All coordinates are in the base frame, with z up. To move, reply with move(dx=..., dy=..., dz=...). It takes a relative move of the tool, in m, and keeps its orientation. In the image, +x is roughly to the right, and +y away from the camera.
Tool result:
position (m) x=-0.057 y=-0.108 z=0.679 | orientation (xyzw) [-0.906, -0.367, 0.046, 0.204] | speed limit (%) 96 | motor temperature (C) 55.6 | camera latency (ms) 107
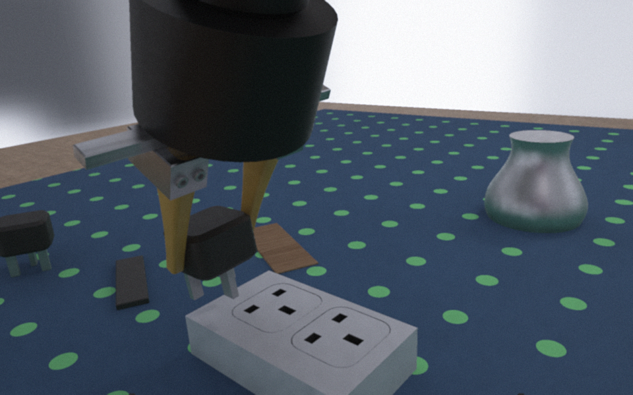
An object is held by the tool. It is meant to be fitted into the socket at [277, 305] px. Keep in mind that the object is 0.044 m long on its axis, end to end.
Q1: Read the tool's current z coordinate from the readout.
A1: 0.679
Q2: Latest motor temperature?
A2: 55.6 C
